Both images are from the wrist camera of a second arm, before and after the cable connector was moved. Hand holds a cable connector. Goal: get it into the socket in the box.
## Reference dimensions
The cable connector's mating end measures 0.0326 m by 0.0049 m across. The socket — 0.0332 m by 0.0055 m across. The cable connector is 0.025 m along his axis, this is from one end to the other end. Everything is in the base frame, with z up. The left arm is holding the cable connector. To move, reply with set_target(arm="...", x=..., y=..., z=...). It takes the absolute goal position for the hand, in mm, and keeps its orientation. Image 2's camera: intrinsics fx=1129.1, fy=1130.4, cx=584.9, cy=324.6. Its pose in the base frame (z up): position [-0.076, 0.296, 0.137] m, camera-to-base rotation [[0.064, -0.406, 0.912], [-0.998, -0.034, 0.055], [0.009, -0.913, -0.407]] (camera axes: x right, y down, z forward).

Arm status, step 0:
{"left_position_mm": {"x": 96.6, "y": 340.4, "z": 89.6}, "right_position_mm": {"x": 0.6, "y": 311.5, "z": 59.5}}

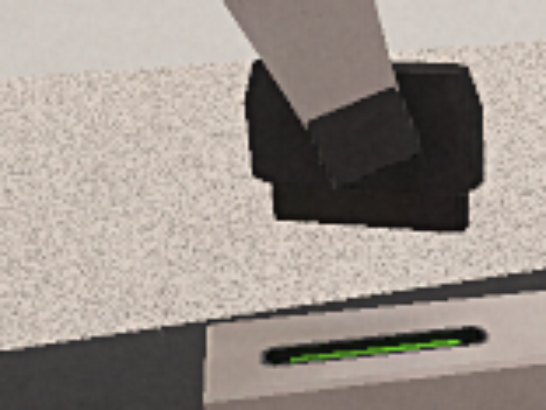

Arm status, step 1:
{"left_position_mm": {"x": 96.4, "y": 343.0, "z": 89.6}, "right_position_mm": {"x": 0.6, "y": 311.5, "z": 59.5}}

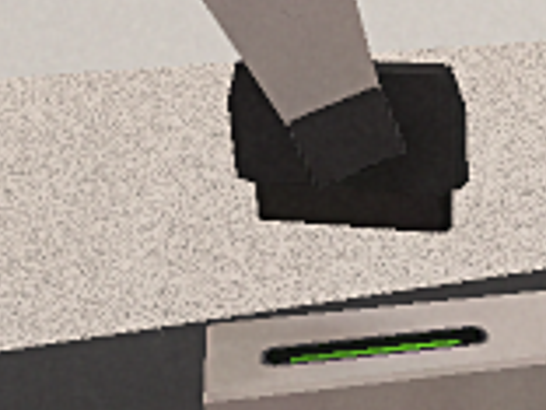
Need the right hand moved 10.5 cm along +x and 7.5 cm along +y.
set_target(arm="right", x=105.6, y=386.5, z=59.5)
